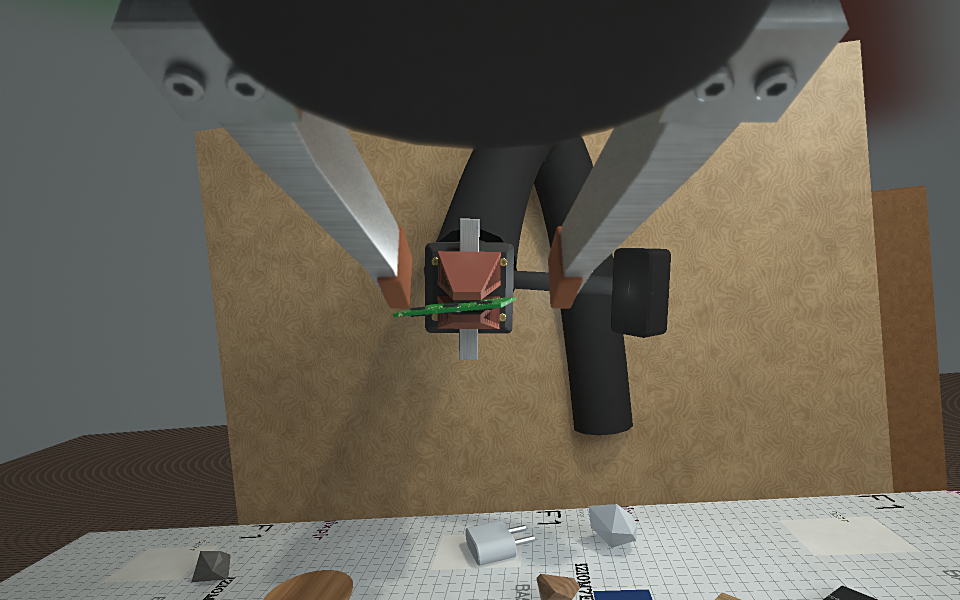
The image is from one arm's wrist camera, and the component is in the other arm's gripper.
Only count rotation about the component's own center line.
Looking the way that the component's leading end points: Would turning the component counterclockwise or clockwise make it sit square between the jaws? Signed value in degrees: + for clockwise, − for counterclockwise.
-7

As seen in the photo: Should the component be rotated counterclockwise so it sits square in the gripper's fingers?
No

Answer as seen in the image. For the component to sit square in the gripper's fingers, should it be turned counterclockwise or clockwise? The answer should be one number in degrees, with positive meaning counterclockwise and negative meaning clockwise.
-7
